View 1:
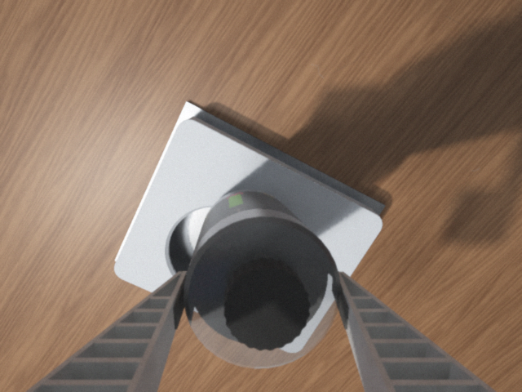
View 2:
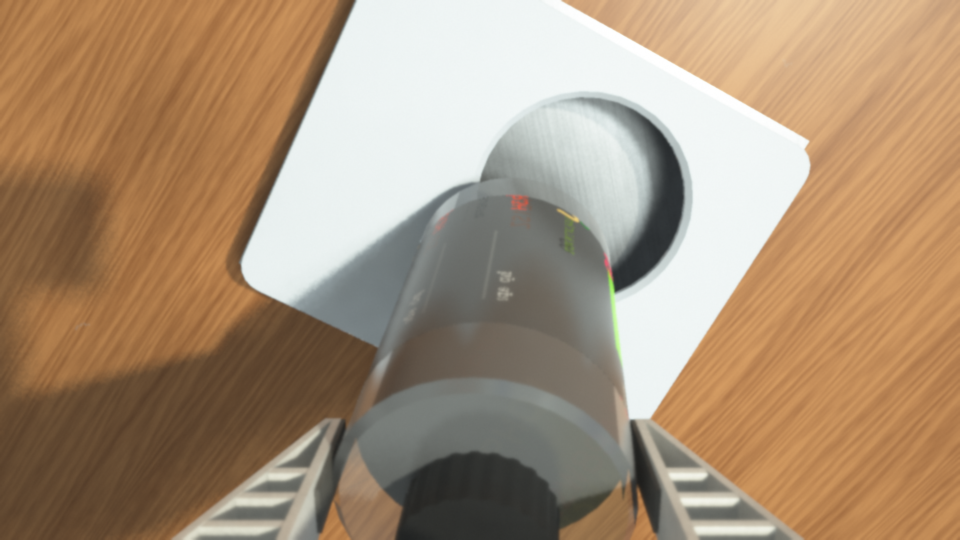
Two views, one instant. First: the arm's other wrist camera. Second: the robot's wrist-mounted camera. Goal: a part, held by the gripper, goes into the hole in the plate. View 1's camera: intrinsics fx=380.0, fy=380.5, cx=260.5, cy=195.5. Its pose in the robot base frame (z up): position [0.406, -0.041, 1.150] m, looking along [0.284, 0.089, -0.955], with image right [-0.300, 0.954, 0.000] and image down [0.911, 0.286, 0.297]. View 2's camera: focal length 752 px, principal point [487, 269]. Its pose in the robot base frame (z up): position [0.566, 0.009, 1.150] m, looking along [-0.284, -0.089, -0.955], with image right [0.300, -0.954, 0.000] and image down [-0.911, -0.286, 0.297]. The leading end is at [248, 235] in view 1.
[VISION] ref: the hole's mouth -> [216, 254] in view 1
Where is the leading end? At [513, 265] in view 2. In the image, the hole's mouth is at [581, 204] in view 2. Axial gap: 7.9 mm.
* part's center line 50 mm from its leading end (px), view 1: [253, 256]

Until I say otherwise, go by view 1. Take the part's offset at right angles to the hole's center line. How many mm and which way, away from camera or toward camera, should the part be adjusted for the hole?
21 mm away from the camera.

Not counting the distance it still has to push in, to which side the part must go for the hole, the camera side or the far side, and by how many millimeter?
To the far side, 21 mm.

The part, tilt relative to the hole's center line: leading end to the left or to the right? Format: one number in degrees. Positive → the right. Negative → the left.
-3
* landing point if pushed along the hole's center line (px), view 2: [512, 258]

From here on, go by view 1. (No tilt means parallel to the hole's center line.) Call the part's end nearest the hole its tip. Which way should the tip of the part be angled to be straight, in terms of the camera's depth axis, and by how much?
Toward the camera, 11°
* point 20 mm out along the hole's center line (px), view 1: [213, 268]
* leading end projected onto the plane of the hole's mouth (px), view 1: [248, 230]

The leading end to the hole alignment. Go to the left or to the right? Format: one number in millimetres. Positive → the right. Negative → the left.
-18

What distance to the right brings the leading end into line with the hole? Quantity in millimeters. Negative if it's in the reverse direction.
-18
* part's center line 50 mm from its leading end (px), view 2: [502, 353]
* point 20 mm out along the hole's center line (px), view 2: [589, 219]

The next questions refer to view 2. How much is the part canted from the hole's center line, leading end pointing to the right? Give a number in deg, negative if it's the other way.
8

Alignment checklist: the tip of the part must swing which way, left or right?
left
